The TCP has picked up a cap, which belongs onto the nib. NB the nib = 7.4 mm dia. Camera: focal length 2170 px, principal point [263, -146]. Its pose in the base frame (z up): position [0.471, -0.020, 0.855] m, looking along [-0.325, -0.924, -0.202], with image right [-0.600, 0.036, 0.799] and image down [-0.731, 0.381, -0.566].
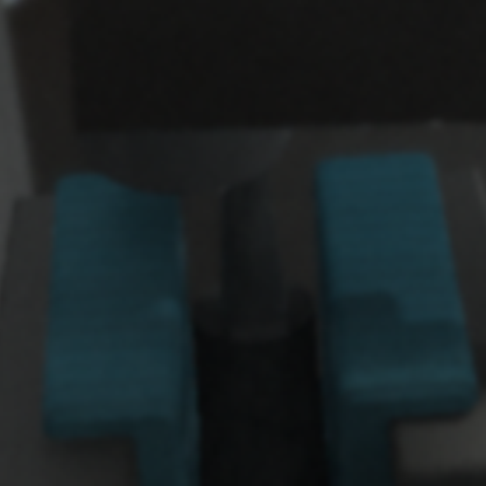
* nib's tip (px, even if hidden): [242, 148]
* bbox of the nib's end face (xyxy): [222, 138, 263, 158]
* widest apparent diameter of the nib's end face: 42 px
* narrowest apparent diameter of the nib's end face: 20 px
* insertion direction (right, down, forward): [0.05, 0.94, 0.34]
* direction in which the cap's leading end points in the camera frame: [0.01, 0.88, 0.47]
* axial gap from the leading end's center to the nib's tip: 2.2 mm
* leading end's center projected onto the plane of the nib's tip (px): [185, 171]
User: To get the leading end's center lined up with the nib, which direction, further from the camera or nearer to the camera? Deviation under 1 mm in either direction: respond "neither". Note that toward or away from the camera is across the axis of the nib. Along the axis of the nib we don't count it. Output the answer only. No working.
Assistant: further
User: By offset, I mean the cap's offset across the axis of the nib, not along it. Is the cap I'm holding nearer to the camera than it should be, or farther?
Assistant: It's nearer than it should be.
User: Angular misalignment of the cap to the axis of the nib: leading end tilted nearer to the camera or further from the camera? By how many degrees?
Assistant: further, 8 deg
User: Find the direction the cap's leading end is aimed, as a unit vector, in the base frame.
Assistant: [-0.81, -0.10, -0.58]
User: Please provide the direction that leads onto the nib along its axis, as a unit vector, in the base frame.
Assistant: [-0.83, 0.04, -0.56]
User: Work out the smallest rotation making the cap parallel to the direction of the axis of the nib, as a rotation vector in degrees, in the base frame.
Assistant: [5, 2, -7]
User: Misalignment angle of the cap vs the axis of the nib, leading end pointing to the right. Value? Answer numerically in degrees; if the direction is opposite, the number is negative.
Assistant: -2
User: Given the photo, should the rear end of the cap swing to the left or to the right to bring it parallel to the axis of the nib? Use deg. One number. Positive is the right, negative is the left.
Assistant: -2
